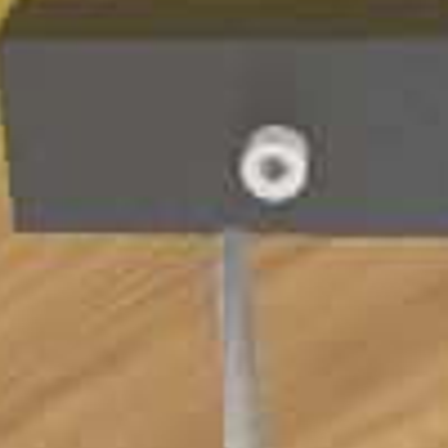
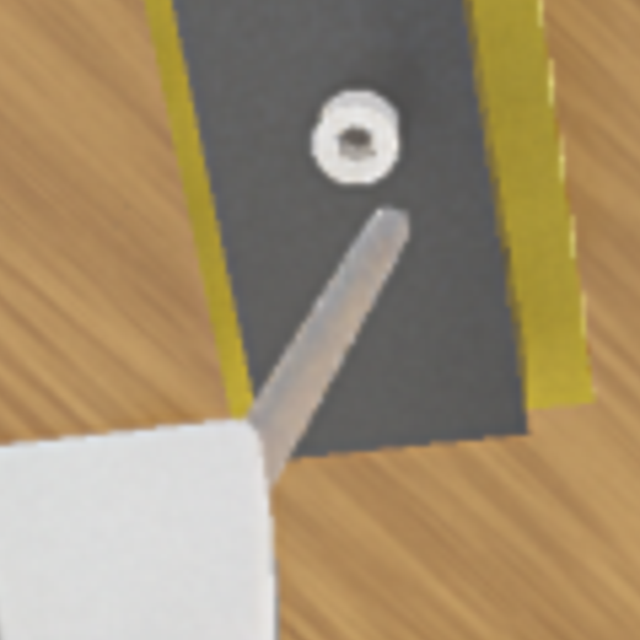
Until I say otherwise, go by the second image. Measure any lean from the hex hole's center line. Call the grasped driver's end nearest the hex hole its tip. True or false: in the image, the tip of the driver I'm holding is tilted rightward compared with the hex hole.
True
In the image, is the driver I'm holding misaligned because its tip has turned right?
Yes
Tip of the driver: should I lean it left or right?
Left.
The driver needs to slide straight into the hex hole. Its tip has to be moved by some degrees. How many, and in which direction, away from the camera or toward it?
5.9 degrees, toward the camera.
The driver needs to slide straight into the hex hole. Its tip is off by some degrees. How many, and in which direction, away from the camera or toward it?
5.9 degrees, away from the camera.
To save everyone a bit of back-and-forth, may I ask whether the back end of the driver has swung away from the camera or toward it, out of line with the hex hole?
Toward
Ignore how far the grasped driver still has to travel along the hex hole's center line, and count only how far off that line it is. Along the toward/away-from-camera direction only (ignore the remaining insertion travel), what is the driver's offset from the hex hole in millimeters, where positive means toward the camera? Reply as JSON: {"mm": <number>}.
{"mm": -3}
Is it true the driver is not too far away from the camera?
No
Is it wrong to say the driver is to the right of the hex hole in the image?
No
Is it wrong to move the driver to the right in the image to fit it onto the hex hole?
Yes
